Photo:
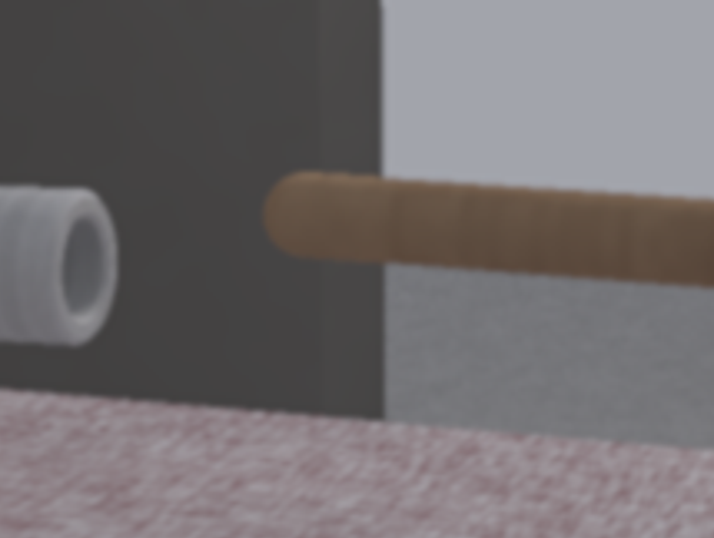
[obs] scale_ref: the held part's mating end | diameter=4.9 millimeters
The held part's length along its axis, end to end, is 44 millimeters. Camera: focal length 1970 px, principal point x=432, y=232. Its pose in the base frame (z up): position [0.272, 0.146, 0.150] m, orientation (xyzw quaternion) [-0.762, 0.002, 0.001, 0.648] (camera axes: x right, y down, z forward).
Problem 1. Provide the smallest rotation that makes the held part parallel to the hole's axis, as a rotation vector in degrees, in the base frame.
[0, -1, 1]

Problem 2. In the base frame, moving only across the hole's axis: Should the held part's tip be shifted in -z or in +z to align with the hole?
-z
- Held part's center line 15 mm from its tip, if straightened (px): x=517, y=222

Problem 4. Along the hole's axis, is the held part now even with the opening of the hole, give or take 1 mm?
No
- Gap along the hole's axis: 12.0 mm
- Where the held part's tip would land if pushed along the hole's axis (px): x=79, y=204
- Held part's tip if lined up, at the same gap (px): x=273, y=276

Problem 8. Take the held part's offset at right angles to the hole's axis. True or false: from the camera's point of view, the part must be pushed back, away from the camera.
True

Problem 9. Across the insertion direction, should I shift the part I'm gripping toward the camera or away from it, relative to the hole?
I should shift it away from the camera.
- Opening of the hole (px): x=86, y=267
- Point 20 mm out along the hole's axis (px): x=402, y=283
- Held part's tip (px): x=267, y=212

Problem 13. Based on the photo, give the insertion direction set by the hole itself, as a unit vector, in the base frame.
[-0.96, 0.27, 0.00]
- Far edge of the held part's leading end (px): x=274, y=212
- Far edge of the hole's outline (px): x=108, y=267

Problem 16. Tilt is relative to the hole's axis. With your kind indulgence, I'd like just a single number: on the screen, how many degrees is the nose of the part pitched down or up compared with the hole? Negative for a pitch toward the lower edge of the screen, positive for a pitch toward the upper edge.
+2°

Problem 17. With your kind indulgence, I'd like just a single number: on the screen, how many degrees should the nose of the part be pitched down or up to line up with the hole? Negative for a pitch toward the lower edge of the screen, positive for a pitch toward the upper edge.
-2°

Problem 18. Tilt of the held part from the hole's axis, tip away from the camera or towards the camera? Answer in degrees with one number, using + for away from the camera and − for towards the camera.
1
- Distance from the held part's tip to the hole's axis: 4.0 mm
